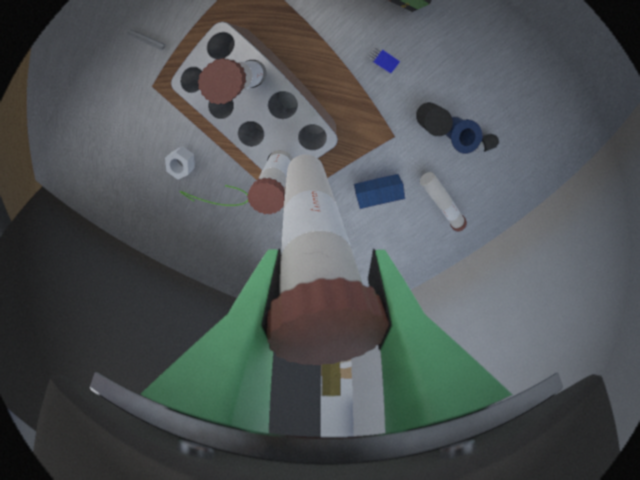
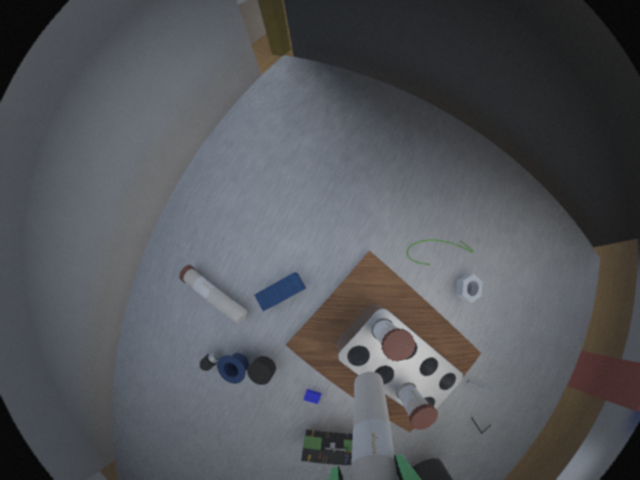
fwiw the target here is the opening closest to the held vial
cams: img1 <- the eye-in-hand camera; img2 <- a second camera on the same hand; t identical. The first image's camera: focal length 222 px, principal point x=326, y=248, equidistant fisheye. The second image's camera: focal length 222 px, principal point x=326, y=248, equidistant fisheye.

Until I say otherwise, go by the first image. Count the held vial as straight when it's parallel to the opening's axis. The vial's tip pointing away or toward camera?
away
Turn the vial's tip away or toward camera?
toward
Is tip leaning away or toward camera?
away
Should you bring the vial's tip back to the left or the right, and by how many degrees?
The right, 6°
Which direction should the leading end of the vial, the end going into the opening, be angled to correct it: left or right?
right
